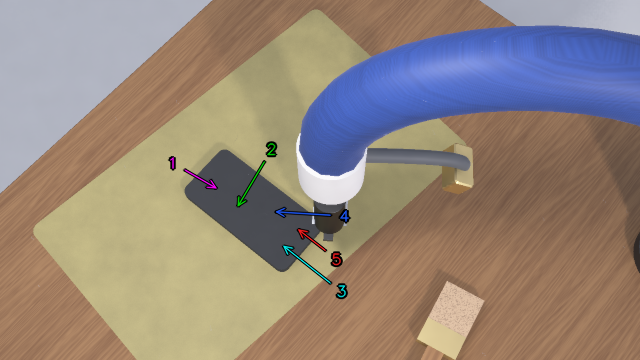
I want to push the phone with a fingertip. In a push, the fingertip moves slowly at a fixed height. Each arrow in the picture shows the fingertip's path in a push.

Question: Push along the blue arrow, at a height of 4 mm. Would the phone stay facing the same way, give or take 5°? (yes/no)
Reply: no
